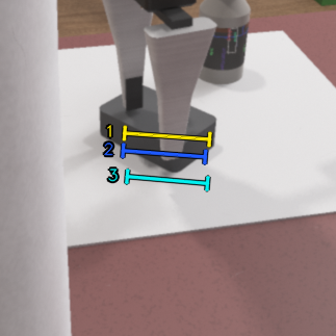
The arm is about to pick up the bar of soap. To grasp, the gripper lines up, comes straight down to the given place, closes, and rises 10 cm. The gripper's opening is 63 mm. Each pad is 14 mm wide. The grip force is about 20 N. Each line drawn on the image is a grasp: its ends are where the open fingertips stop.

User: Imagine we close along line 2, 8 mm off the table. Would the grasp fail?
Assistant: Yes
